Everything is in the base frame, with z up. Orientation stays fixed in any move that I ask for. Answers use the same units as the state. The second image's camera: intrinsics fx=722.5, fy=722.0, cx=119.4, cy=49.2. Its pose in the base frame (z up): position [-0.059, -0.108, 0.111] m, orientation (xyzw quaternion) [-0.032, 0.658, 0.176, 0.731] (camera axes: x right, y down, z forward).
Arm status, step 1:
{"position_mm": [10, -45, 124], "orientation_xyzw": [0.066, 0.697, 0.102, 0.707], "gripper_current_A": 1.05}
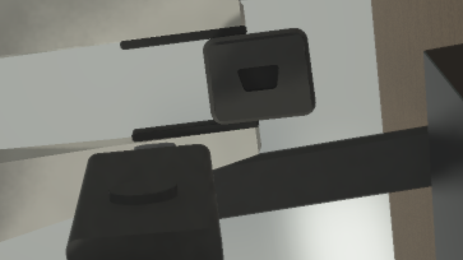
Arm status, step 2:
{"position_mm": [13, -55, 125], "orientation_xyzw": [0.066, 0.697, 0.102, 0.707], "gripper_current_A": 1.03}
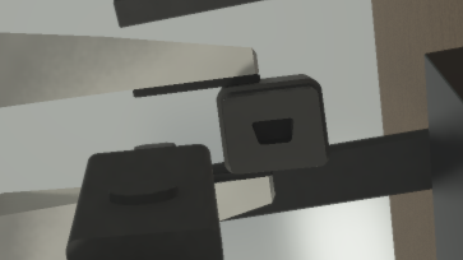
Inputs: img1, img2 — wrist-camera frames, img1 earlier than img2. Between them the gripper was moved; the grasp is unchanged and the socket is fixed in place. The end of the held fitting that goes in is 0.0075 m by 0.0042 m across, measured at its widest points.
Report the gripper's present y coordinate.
-55
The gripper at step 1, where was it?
[10, -45, 124]
